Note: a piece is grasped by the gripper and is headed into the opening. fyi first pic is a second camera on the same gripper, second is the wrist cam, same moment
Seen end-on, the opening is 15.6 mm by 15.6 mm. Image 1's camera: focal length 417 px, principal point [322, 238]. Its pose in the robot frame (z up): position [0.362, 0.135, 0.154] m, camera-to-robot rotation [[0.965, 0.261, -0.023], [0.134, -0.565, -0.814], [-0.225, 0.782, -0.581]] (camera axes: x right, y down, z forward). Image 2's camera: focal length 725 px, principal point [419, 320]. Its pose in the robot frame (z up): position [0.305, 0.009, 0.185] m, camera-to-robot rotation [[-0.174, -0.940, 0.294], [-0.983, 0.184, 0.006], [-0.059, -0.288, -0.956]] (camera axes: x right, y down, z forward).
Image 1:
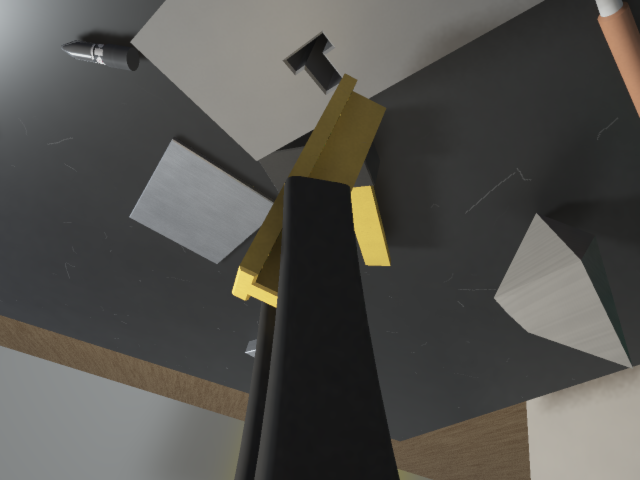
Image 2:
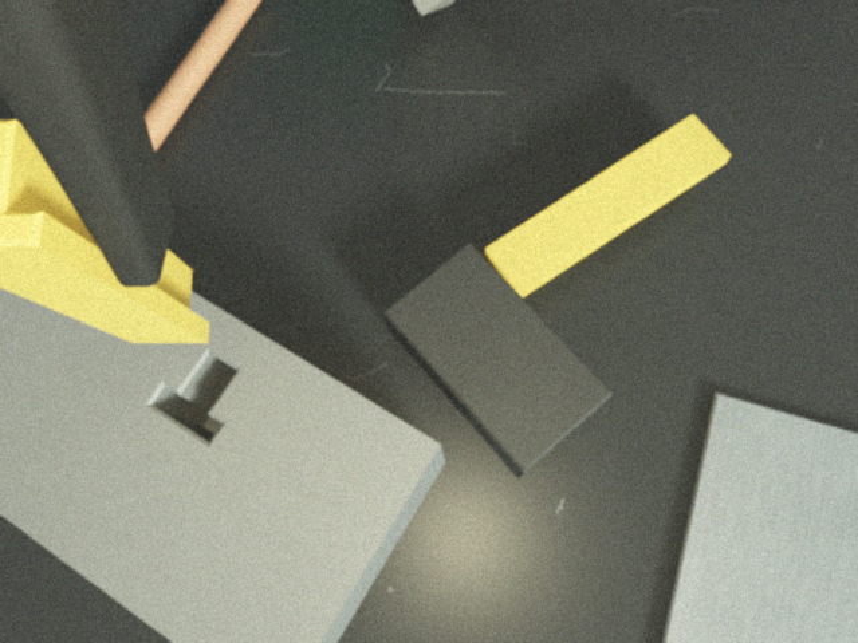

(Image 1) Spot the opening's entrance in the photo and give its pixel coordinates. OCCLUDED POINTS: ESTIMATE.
[319, 68]
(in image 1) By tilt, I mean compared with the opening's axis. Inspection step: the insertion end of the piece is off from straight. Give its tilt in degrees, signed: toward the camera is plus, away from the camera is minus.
4°
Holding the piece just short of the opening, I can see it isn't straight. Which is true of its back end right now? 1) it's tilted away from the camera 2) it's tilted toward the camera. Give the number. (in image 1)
1
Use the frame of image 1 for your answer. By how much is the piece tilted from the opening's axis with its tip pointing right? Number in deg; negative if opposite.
6
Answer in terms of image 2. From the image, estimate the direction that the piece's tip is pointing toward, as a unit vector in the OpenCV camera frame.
[-0.01, 0.19, 0.98]
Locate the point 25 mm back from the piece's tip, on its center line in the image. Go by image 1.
[332, 160]
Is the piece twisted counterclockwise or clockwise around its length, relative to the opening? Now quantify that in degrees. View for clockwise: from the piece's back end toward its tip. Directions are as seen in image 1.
32° counterclockwise
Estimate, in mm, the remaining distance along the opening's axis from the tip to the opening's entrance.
12.1 mm
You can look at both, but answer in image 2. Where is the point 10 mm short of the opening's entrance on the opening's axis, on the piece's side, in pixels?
[183, 381]
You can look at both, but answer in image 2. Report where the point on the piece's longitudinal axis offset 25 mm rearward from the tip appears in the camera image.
[125, 275]
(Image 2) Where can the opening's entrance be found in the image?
[200, 391]
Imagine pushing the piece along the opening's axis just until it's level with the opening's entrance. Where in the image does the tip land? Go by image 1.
[366, 80]
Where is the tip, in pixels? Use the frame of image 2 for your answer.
[173, 306]
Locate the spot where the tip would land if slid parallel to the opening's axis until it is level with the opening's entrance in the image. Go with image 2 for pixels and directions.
[195, 323]
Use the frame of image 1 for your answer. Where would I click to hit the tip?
[359, 103]
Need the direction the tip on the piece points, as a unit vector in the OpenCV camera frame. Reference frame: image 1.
[0.34, -0.77, 0.54]
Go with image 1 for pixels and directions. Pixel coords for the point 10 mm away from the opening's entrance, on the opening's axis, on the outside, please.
[311, 86]
